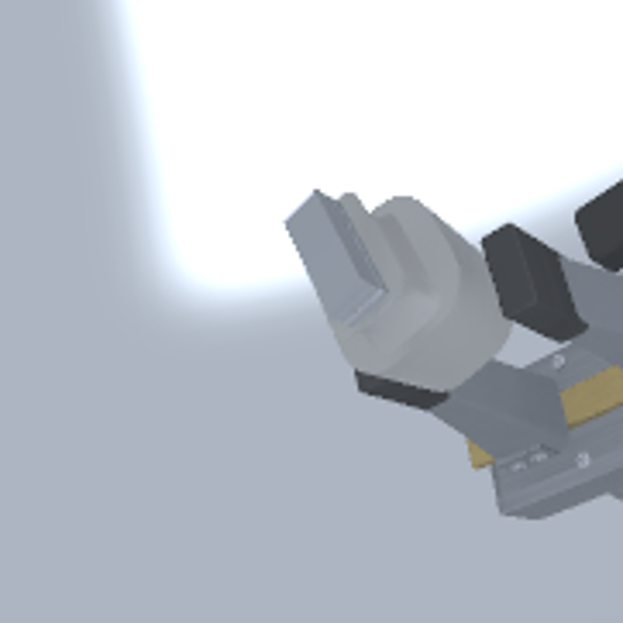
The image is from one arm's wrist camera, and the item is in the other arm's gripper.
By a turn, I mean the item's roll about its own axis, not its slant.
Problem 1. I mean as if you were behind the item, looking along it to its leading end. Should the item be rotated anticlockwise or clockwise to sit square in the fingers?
Anticlockwise
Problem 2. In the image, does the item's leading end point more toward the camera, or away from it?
Toward
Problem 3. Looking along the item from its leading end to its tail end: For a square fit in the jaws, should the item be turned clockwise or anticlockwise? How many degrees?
Clockwise, 14°
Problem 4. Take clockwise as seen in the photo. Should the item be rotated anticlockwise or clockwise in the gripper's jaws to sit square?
Clockwise
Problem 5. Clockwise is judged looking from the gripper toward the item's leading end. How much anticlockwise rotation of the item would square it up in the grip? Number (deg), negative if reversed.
14
